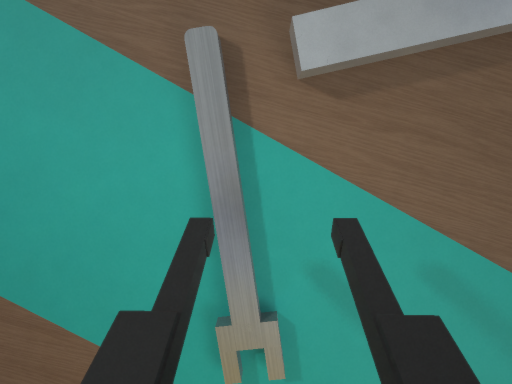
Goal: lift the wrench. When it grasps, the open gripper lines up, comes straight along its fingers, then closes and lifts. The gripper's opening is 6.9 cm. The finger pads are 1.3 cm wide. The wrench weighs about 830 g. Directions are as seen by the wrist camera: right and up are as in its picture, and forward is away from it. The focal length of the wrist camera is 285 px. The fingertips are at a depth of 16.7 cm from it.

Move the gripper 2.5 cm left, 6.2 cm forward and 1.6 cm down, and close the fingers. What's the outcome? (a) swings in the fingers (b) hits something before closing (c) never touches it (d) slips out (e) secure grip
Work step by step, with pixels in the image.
Open fingertips: (194, 237) and (279, 237)
Their height above the table: 0.8 cm
Way in: clear.
The fingers overlap it by 0.8 cm from their tips.
Width at the pads: 2.5 cm
Once gripped, the pads press on it about 5° from head-on.
Weight: about 830 g
Center of mass: (233, 235)
The pads can hold that.
Answer: e

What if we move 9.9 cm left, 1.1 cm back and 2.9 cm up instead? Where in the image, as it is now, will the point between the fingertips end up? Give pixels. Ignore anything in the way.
(93, 176)

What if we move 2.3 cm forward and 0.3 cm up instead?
(270, 217)

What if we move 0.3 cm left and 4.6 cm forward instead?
(264, 219)

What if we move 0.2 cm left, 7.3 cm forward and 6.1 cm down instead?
(265, 288)
